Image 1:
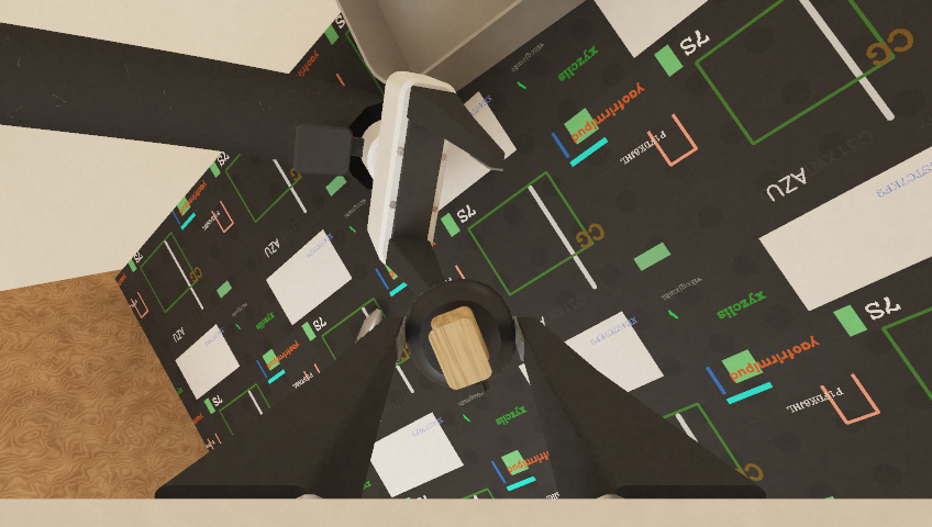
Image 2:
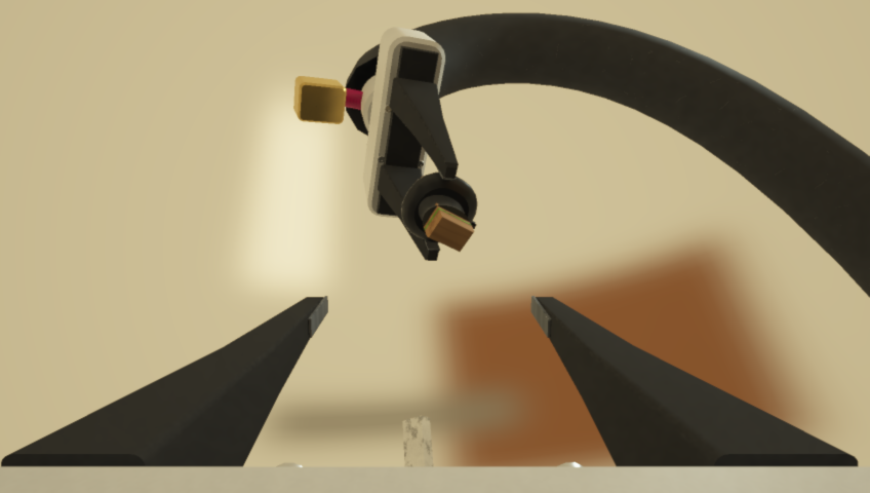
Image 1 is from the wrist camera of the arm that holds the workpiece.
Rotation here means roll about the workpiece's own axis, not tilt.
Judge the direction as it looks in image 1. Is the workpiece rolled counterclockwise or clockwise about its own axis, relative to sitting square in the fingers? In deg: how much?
counterclockwise, 21.6 degrees
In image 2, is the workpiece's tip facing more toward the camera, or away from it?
toward
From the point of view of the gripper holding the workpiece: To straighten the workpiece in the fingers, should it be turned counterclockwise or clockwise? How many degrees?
clockwise, 21.6 degrees
